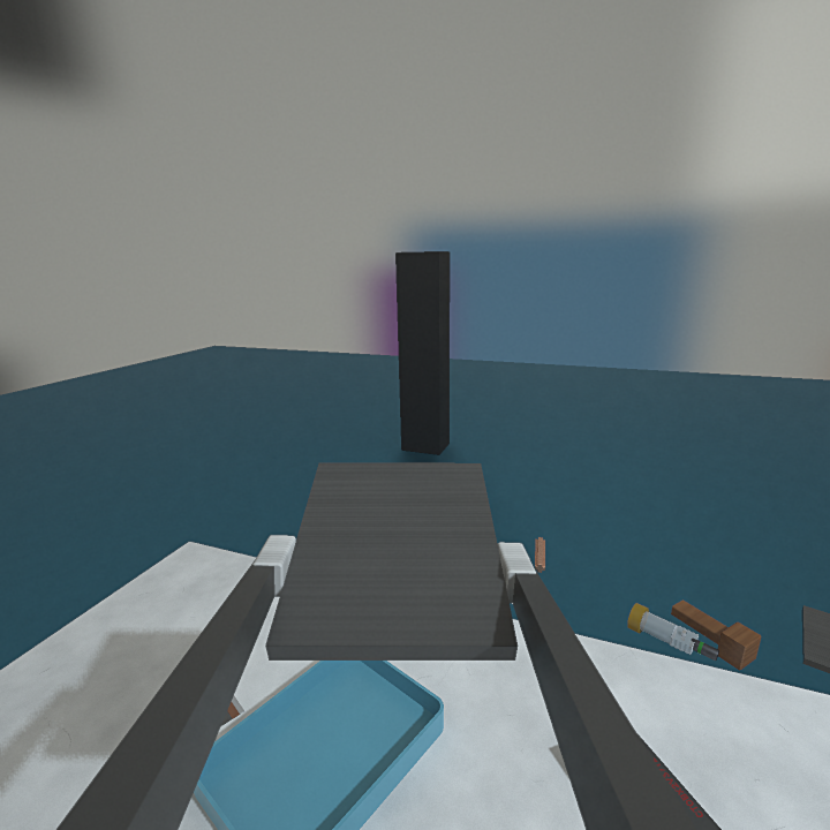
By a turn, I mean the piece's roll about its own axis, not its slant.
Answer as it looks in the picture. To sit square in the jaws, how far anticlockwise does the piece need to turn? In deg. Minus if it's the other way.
-3
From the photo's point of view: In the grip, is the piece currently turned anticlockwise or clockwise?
Anticlockwise
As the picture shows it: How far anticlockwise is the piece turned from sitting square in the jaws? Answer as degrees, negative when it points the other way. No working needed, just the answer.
3
